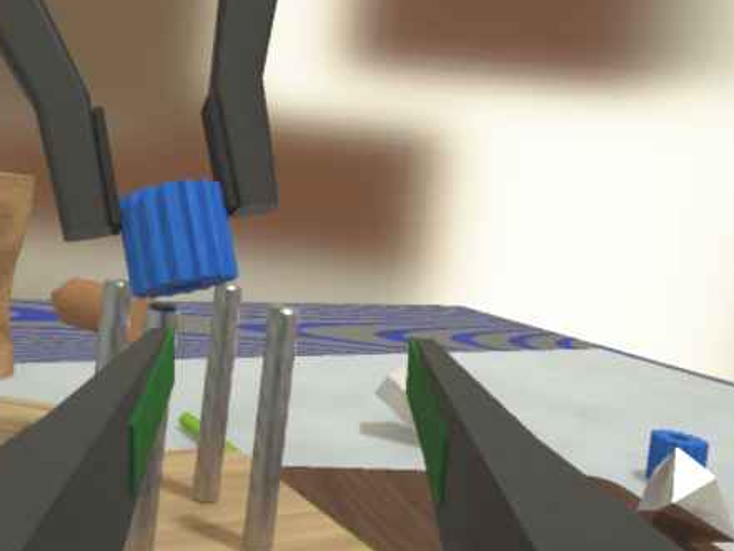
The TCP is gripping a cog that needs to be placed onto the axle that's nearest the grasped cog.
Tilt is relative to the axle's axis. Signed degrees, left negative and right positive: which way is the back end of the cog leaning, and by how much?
-16°

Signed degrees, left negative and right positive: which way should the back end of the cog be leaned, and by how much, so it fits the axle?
+16°

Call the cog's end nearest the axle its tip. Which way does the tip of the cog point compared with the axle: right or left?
Right

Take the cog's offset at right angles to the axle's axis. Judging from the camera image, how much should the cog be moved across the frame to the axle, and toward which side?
4.1 mm toward the left

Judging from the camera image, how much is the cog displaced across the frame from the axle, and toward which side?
4.1 mm toward the right

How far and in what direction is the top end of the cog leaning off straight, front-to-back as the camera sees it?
17° away from the camera
